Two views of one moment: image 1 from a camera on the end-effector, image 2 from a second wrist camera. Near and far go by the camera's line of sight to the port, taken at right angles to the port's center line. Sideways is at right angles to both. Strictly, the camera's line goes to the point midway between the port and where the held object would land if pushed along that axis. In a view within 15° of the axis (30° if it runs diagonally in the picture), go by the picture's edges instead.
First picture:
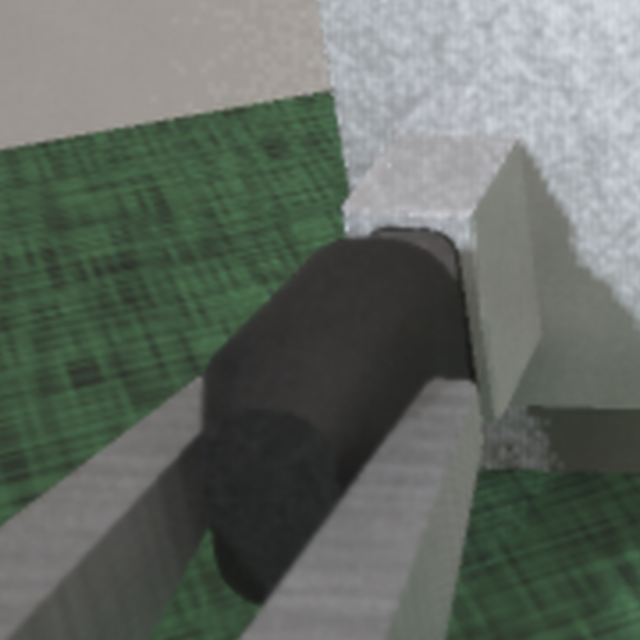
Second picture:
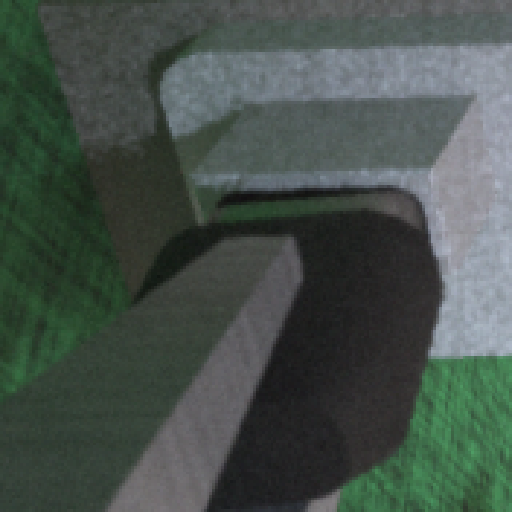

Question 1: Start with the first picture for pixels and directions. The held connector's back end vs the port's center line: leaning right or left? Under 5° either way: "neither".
neither
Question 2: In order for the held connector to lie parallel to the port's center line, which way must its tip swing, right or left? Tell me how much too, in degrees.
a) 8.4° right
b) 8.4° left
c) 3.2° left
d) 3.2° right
c
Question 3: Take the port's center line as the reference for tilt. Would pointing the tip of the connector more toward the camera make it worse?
No
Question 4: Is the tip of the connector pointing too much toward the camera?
No
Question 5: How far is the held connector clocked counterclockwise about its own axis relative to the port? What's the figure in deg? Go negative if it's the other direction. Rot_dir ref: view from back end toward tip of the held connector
0.0
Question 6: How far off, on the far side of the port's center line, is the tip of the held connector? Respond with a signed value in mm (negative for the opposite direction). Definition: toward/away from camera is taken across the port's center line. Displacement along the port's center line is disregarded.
0
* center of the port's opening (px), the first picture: [422, 318]
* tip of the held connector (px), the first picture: [417, 326]
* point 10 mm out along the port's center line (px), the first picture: [386, 378]
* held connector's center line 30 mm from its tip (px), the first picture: [294, 485]
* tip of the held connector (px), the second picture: [319, 234]
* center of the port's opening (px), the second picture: [324, 227]
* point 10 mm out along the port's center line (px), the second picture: [286, 284]
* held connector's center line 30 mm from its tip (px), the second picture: [245, 428]
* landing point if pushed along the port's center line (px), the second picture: [324, 227]
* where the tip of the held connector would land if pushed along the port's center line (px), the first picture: [422, 318]
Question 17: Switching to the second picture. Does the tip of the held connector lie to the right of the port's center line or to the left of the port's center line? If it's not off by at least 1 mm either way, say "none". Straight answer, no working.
none
